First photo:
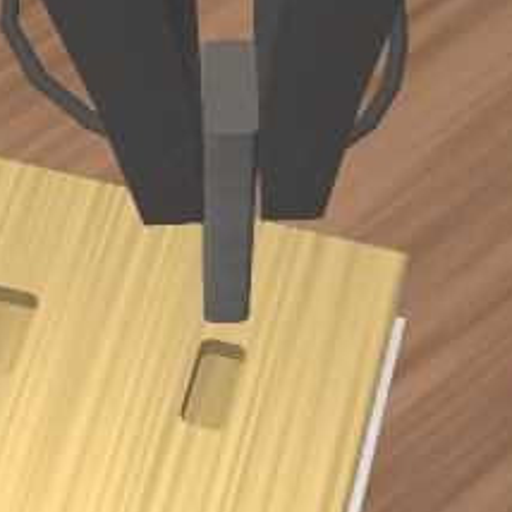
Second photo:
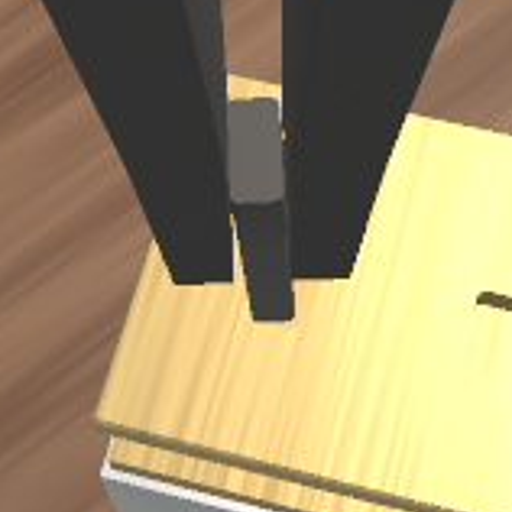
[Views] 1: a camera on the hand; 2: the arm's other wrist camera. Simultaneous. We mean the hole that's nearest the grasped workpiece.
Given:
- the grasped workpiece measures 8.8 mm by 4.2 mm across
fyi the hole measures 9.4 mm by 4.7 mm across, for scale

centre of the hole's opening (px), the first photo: [213, 383]
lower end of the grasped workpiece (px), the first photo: [225, 280]
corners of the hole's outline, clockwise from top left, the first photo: [203, 335], [248, 347], [223, 433], [177, 421]
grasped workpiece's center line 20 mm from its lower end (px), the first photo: [228, 160]
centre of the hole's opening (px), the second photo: [286, 285]
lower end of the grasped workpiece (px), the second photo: [271, 278]
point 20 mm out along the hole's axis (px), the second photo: [283, 204]
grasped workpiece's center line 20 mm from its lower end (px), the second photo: [261, 199]
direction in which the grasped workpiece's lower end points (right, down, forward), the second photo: [0.07, 0.34, 0.94]
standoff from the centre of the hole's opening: 13.5 mm
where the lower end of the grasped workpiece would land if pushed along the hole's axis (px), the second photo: [274, 328]
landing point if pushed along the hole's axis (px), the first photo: [226, 339]

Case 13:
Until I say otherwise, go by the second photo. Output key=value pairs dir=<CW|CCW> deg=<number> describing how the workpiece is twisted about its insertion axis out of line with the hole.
dir=CCW deg=17

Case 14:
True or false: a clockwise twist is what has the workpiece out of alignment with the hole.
False

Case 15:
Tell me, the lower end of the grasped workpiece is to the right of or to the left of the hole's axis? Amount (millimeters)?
1.5 mm left

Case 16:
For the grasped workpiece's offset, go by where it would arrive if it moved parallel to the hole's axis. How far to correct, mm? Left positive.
-1.5 mm

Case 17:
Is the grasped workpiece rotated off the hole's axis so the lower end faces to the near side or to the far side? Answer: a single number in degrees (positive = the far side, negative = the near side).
+3

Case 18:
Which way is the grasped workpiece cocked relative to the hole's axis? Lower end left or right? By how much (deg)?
1° right

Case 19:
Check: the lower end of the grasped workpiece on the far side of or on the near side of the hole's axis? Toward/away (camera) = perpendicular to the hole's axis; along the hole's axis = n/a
near side

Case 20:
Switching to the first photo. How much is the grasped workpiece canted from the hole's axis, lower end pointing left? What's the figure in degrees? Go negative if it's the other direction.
+1

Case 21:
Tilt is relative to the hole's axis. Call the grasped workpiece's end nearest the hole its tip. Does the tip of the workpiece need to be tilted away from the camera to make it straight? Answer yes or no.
yes

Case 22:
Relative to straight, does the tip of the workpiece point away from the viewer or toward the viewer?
toward

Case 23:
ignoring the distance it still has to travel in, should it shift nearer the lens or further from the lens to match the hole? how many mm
nearer the lens, 4.8 mm

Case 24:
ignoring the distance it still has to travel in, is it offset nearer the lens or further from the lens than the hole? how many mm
further from the lens, 4.8 mm
